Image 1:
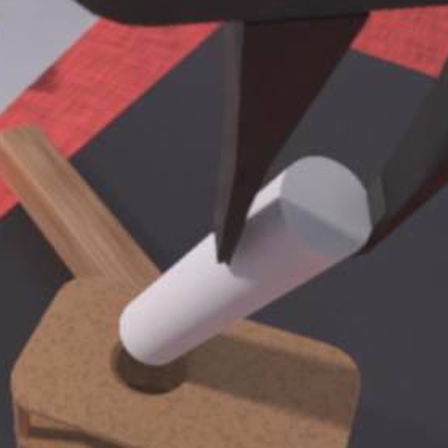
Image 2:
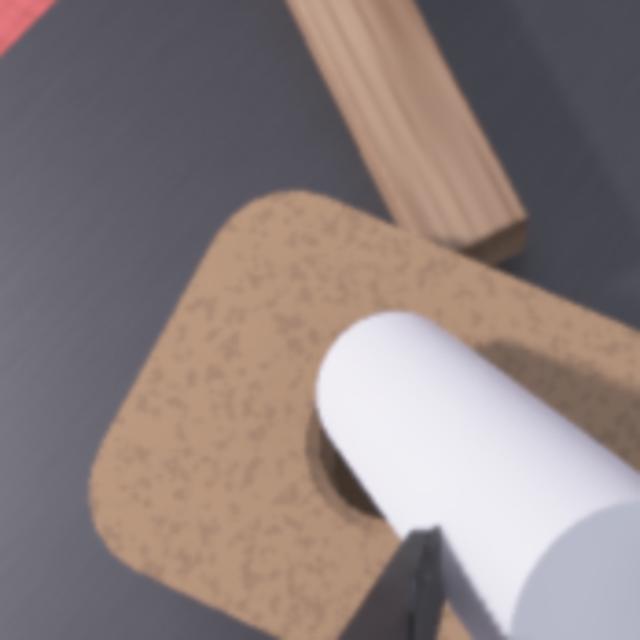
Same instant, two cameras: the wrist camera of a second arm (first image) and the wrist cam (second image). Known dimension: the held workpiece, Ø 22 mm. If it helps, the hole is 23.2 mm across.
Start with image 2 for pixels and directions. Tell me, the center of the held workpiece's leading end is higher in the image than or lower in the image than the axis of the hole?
Higher

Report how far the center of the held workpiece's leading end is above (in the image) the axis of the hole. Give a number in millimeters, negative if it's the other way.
6

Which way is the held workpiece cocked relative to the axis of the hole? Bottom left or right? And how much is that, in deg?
Left, 17.2°

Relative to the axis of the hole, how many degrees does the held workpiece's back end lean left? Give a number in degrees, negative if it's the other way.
-17.2

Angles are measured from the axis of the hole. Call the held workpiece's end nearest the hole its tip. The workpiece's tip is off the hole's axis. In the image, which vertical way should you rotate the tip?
Down

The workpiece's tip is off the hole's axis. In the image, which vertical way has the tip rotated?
Up
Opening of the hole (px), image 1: (152, 363)
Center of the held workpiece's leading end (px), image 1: (152, 331)
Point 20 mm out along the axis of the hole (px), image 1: (158, 321)
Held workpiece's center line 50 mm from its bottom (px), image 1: (231, 274)
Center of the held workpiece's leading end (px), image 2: (392, 387)
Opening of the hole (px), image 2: (396, 438)
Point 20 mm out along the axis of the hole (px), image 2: (388, 417)
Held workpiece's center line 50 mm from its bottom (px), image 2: (493, 491)
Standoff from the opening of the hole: 9 mm
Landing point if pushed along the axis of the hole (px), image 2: (395, 397)
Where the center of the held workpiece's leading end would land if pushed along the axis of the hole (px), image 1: (150, 348)
